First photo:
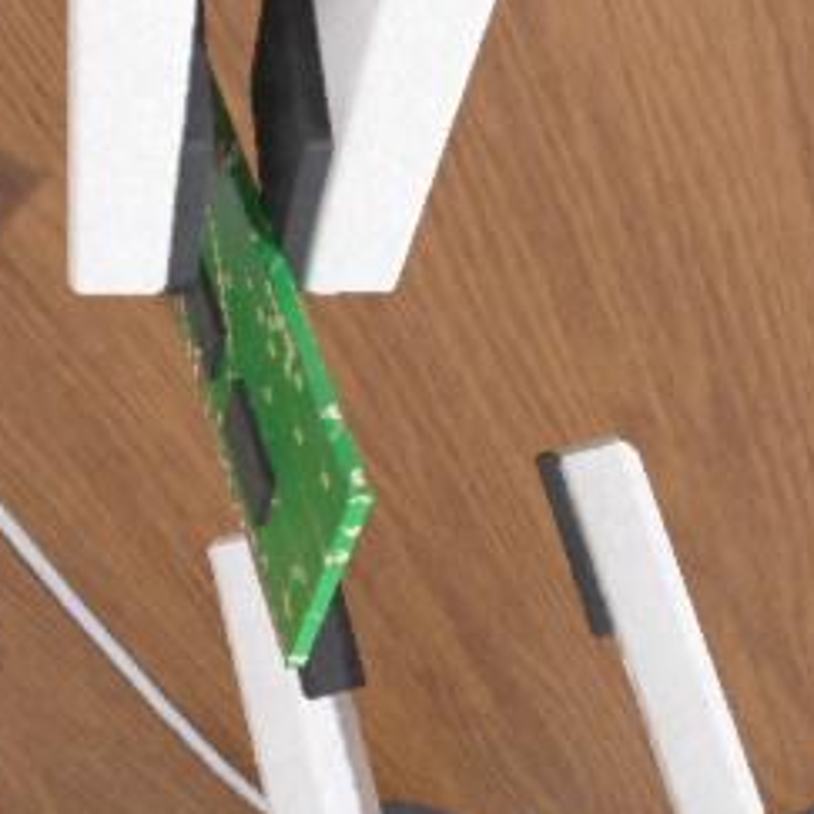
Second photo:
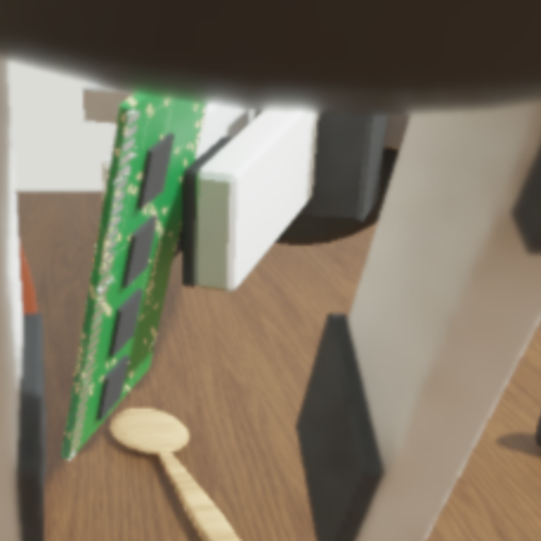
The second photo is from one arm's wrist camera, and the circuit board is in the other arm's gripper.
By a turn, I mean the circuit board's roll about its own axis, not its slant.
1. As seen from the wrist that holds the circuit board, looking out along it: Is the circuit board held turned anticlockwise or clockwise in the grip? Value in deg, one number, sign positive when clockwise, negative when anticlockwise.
-13
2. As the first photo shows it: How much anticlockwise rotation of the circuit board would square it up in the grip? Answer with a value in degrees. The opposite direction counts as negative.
-13
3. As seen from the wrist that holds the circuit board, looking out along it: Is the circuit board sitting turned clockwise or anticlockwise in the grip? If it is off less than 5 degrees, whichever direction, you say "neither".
Anticlockwise
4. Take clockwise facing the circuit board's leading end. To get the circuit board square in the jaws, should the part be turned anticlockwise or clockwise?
Anticlockwise
